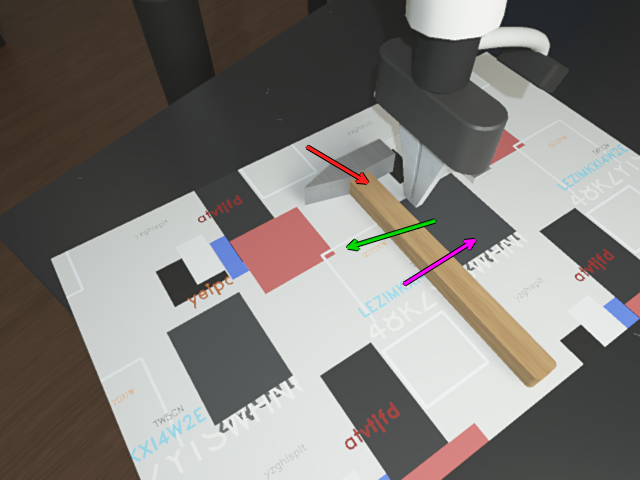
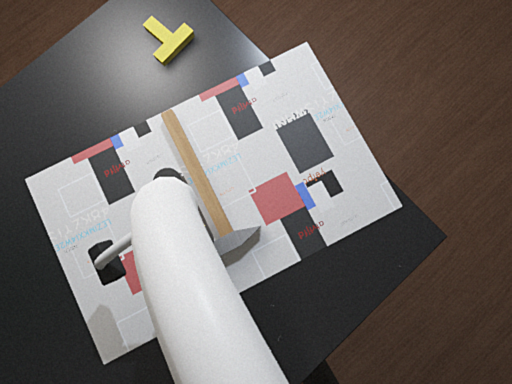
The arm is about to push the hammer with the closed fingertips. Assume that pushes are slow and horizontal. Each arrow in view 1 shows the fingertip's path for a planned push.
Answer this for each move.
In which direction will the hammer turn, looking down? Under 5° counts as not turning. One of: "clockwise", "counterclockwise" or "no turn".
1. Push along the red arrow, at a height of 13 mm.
no turn
